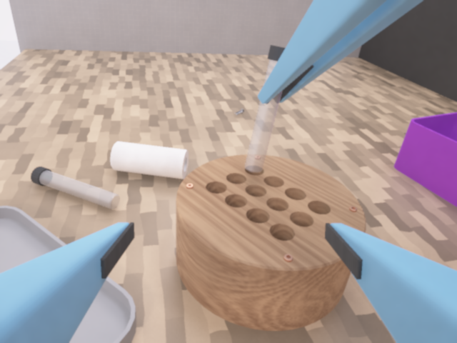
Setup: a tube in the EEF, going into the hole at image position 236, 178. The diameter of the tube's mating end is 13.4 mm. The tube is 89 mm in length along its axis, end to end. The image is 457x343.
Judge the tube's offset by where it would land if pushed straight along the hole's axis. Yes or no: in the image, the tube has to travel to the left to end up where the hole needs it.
Yes
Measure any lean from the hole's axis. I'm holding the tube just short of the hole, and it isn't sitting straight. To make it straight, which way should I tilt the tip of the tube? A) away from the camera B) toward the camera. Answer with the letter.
A
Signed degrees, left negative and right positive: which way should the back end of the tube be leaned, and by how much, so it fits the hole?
-6°
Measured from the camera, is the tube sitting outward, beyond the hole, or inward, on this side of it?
Outward
